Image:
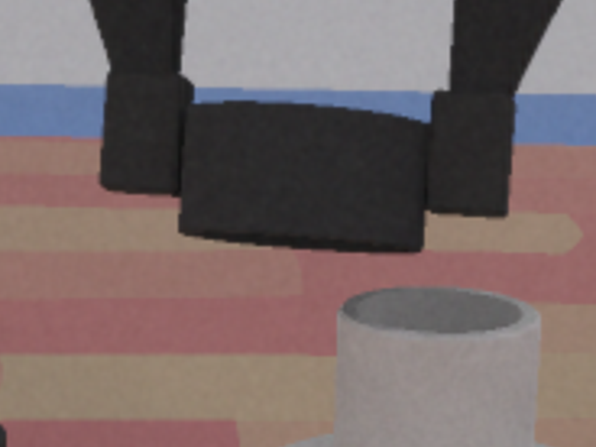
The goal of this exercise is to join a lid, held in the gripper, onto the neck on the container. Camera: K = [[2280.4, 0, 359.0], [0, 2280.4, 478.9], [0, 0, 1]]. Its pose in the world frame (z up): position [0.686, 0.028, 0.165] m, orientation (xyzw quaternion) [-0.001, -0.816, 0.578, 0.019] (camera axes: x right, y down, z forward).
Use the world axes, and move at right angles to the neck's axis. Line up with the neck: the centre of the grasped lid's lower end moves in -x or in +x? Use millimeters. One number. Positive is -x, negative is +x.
+18.1
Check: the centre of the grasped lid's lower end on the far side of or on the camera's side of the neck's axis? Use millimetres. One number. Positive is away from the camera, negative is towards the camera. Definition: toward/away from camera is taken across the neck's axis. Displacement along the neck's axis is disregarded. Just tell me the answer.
+1.6
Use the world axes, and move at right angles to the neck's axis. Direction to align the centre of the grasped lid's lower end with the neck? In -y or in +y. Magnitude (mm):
2.2 mm +y
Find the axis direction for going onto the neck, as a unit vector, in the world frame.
[0.00, 0.00, -1.00]
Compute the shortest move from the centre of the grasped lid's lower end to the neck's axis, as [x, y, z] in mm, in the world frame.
[-18.1, 2.2, 0.0]
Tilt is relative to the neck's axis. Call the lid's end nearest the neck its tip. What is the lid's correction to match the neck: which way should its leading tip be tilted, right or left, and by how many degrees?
Right, 2 degrees
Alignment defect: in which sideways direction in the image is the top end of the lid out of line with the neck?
Right
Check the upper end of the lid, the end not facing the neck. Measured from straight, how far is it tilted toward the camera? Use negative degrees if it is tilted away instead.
-17°
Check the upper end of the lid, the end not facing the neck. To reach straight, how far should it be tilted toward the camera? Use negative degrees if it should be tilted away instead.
17°
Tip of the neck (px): (439, 310)
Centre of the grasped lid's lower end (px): (300, 242)
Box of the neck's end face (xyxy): [342, 285, 537, 337]
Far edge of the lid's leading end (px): (302, 249)
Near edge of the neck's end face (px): (441, 337)
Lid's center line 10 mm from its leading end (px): (306, 164)
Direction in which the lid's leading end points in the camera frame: [-0.08, 1.00, 0.04]
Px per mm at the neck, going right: 7.8
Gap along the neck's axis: 7.9 mm
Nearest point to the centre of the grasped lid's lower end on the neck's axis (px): (442, 250)
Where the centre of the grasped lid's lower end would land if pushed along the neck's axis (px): (299, 302)
